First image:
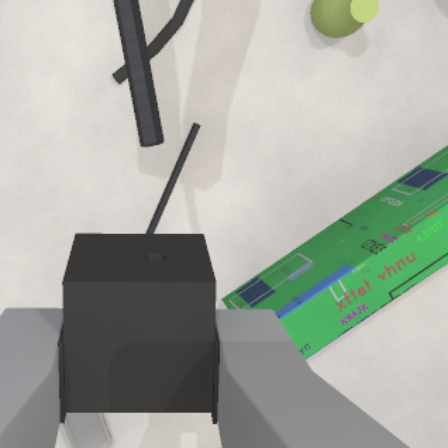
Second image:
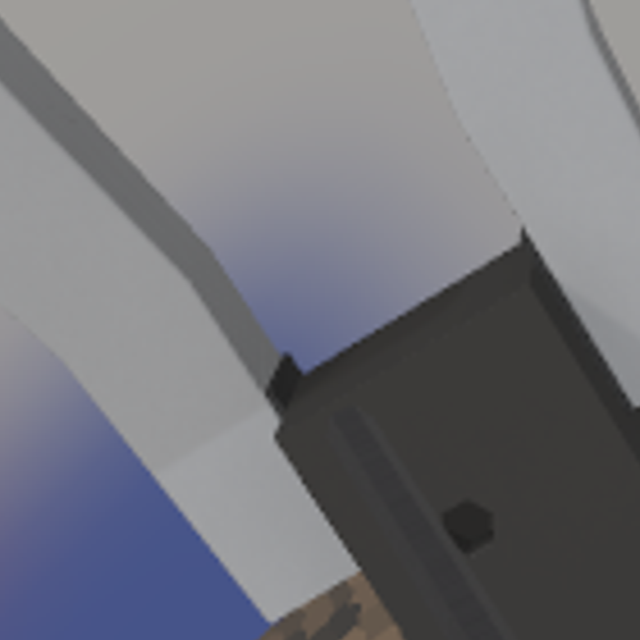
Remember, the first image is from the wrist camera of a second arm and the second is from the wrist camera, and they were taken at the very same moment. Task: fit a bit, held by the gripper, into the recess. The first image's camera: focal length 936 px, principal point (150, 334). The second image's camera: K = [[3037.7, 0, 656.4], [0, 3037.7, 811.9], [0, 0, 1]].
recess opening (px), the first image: (155, 257)
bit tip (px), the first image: (152, 145)
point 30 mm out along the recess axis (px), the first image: (157, 61)
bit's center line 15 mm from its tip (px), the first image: (132, 34)
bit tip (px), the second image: (349, 427)
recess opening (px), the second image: (467, 528)
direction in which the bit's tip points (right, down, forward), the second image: [-0.29, -0.44, 0.85]
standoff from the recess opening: 19.9 mm
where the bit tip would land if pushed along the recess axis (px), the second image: (372, 362)
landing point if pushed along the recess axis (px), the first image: (151, 284)

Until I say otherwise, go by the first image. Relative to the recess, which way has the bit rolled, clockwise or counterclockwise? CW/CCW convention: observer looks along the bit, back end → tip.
clockwise

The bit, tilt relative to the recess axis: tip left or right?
right

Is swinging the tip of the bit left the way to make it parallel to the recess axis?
yes

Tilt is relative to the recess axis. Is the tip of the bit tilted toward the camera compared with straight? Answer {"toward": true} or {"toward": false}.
{"toward": true}

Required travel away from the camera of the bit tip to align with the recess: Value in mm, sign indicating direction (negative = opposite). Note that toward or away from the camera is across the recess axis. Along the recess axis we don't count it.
14.4

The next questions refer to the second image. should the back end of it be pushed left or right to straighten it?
left

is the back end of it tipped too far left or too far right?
right
